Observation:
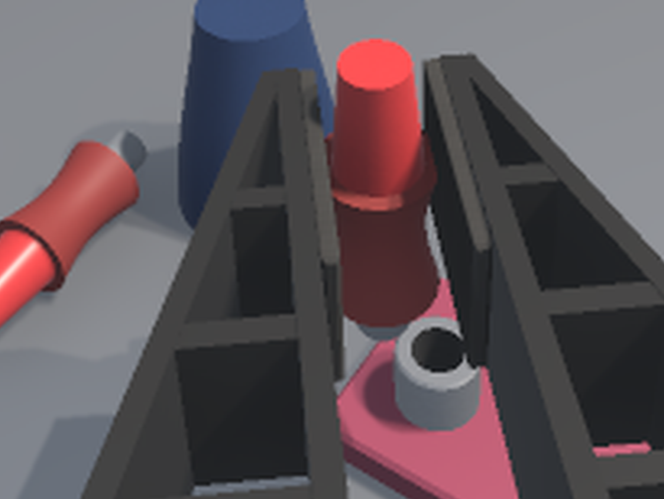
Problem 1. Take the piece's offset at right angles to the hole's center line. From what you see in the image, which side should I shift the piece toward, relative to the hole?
The right
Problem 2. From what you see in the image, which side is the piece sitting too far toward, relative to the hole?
The left
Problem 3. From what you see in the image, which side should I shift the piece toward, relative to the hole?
The right
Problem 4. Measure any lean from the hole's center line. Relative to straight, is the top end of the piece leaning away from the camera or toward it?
It leans 3.4 degrees toward the camera.
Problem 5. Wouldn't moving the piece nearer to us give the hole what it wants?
No
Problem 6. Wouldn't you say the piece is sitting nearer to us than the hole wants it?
Yes
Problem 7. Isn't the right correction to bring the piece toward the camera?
No
